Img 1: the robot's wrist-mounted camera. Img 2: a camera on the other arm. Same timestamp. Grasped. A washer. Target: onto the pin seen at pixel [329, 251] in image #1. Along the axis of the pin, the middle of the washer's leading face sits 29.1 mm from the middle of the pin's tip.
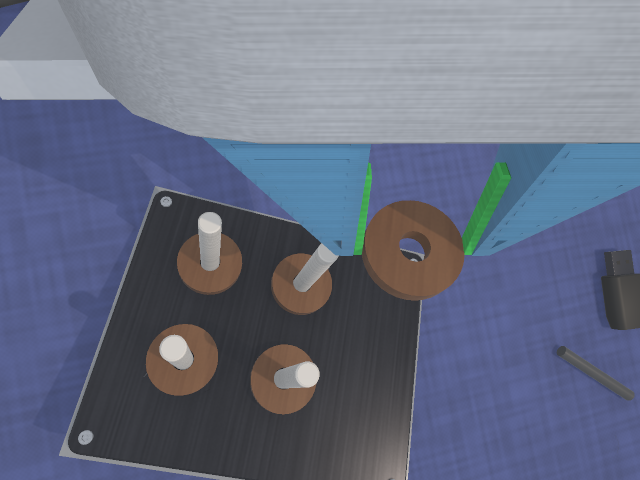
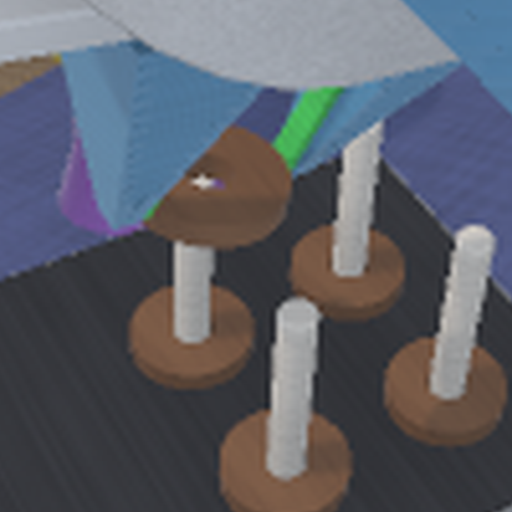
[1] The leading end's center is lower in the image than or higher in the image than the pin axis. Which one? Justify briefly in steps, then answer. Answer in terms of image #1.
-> Leading end at (409, 252), pin at (329, 251)
Gap along the axis ≈ 29.1 mm
Pushed straight on, it lands at (370, 280)
Its miss has a component of 26.1 px down in the image
Scale that way ≈ 3.03 px/mm
Offset = 26.1 / 3.03 = 8.6 mm
Answer: lower

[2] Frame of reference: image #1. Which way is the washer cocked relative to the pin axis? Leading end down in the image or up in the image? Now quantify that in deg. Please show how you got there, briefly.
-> Leading end at (409, 252)
10 mm back along its center line: (422, 238)
If it were straight, that would be at (427, 239)
The difference has a component of 1.1 px up in the image
At about 4.06 px/mm, that's 1.1 / 4.06 = 0.3 mm
Its tail end leans asin(0.3 / 10) = 2° that way, so its leading end points down in the image
Answer: down, 2°

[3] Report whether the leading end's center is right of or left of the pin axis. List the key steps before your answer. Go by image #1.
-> Leading end at (409, 252), pin at (329, 251)
Gap along the axis ≈ 29.1 mm
Pushed straight on, it lands at (370, 280)
Its miss has a component of 40.5 px right
Scale that way ≈ 3.02 px/mm
Offset = 40.5 / 3.02 = 13.4 mm
Answer: right

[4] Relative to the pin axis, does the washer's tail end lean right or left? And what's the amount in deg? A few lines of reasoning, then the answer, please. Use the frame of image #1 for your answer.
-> Leading end at (409, 252)
10 mm back along its center line: (422, 238)
If it were straight, that would be at (427, 239)
The difference has a component of 5.1 px left
At about 3.95 px/mm, that's 5.1 / 3.95 = 1.3 mm
Its tail end leans asin(1.3 / 10) = 7° that way, so its leading end points right
Answer: left, 7°
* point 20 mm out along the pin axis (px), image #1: (347, 229)
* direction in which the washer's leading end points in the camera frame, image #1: [-0.11, 0.36, 0.93]
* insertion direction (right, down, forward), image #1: [-0.23, 0.33, 0.92]
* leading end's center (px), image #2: (205, 194)
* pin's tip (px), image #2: (298, 312)
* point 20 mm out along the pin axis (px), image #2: (305, 229)
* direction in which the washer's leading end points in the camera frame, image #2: [-0.24, 0.77, 0.59]
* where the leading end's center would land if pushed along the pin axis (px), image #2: (203, 320)
